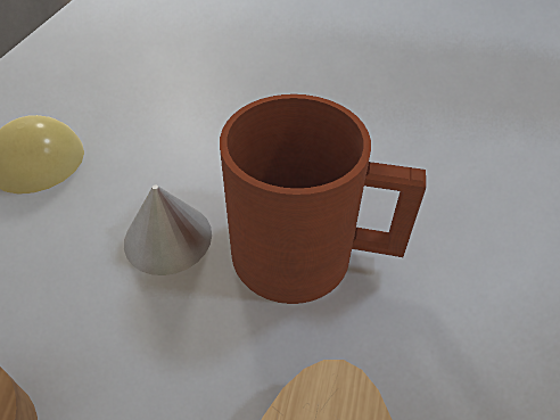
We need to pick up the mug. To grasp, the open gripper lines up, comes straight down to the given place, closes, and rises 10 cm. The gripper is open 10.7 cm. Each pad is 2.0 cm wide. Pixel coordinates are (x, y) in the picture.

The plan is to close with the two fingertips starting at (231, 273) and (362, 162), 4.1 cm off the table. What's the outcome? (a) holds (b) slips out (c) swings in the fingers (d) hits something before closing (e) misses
a
